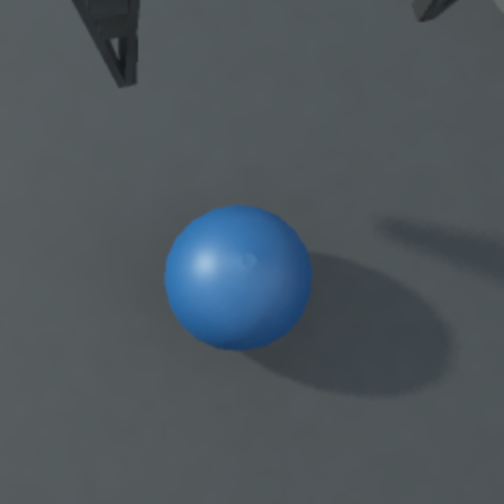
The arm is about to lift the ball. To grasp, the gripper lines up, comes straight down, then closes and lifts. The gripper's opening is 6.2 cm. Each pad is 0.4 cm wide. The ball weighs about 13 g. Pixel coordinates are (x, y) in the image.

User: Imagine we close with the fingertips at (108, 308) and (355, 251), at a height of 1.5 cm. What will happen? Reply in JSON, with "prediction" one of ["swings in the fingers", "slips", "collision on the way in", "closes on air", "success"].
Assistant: {"prediction": "success"}
